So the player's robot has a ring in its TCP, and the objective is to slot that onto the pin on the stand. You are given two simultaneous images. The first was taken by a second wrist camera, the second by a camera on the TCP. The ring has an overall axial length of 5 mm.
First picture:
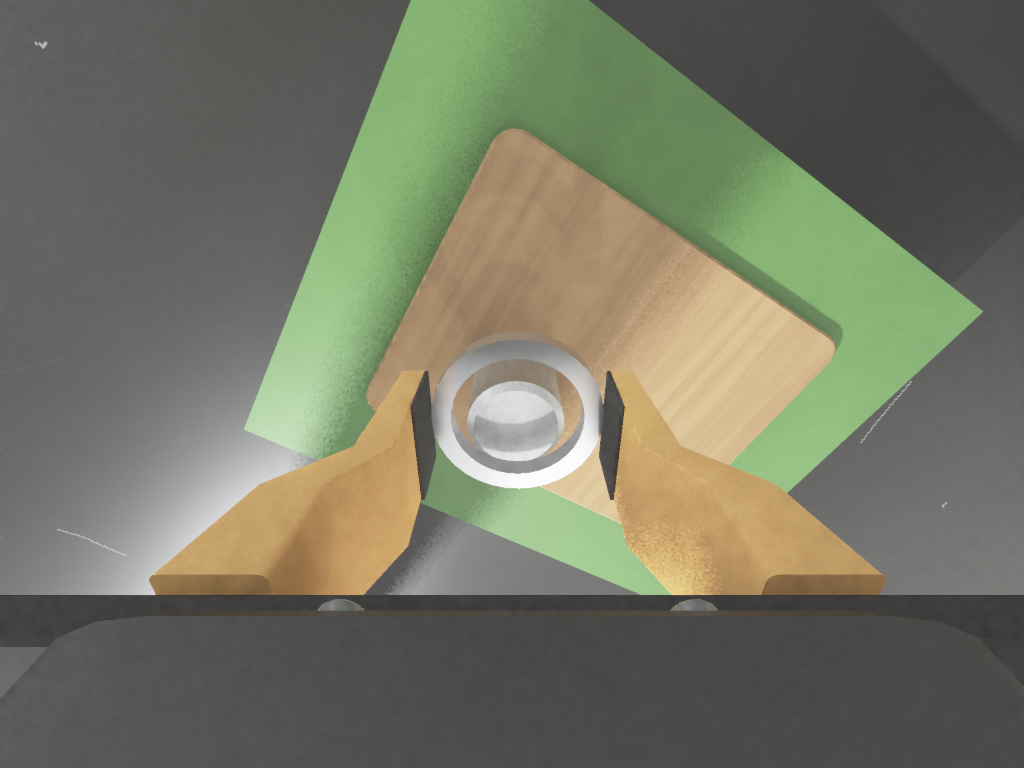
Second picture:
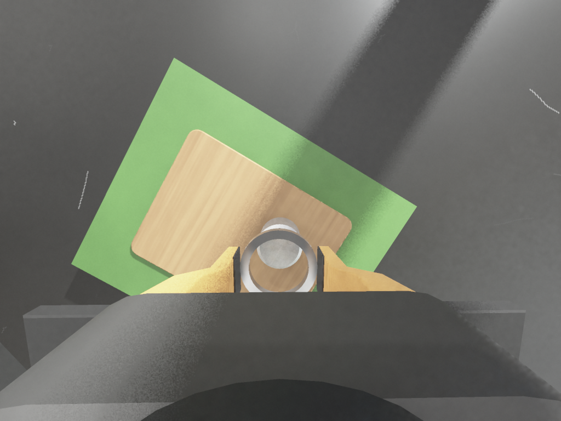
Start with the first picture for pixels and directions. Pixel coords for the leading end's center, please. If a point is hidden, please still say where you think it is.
[517, 408]
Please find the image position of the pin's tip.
[516, 427]
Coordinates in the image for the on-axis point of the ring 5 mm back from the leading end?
[517, 419]
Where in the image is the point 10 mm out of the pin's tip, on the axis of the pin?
[516, 451]
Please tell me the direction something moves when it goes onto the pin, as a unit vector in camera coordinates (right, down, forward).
[-0.02, -0.47, 0.88]
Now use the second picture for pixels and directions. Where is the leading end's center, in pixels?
[278, 264]
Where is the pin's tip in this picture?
[279, 247]
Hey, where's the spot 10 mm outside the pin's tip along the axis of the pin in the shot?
[279, 253]
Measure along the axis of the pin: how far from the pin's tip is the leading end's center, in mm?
4 mm
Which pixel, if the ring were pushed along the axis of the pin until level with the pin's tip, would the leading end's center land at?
[278, 262]
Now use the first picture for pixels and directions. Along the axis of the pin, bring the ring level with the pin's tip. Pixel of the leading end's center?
[517, 400]
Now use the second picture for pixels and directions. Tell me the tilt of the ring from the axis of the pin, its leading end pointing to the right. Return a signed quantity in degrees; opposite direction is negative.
-1.3
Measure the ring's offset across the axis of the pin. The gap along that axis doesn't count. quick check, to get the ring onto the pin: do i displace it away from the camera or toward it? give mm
toward the camera, 8 mm
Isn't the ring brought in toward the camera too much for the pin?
No
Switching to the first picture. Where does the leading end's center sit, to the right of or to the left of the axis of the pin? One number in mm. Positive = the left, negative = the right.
-1
